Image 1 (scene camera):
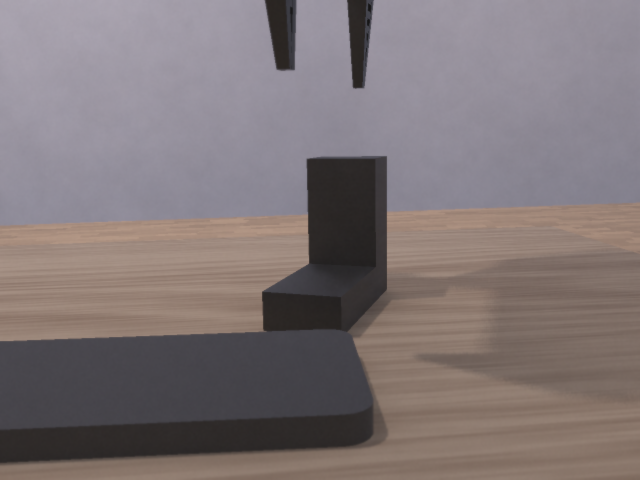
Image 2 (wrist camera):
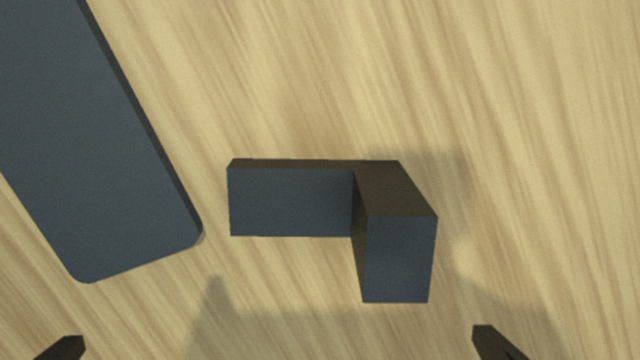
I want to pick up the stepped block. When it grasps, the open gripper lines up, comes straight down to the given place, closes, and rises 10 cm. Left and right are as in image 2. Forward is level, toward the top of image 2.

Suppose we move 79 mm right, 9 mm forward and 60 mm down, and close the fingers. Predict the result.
A finger hits the stepped block on the way in.

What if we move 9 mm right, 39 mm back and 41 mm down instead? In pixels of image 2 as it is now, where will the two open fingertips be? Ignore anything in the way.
[189, 351] and [444, 345]

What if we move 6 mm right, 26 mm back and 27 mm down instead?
[162, 350] and [450, 343]
